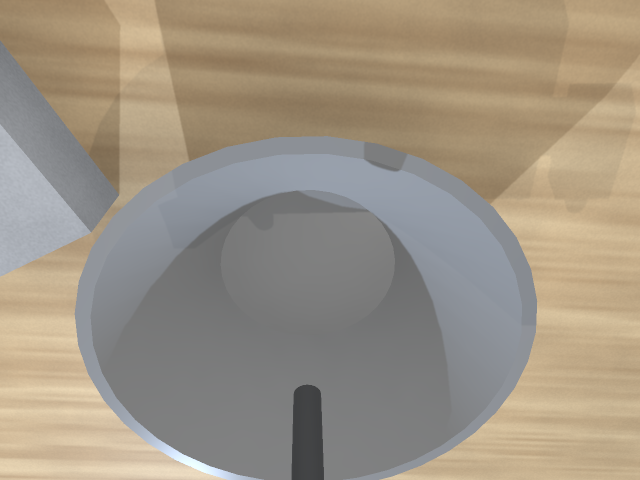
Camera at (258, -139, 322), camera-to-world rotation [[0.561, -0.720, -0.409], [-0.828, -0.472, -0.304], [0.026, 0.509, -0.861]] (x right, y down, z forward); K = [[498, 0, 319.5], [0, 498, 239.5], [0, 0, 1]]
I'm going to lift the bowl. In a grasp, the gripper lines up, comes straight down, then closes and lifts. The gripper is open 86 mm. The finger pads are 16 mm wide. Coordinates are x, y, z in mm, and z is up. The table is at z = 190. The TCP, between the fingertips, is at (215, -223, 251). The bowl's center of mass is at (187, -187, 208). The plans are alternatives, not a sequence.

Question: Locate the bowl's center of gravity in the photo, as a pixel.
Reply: (308, 296)

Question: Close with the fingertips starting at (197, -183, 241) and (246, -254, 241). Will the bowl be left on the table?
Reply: Yes.

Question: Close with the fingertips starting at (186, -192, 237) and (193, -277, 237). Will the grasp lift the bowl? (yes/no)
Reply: no
